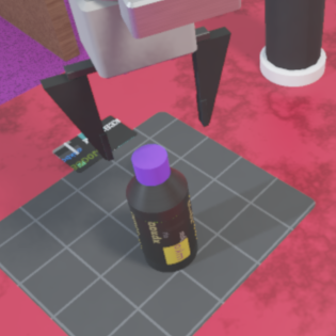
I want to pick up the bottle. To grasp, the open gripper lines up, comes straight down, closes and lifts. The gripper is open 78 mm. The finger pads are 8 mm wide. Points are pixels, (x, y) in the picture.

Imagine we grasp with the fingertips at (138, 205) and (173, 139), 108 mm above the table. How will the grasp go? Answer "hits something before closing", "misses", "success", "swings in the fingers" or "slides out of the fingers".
success
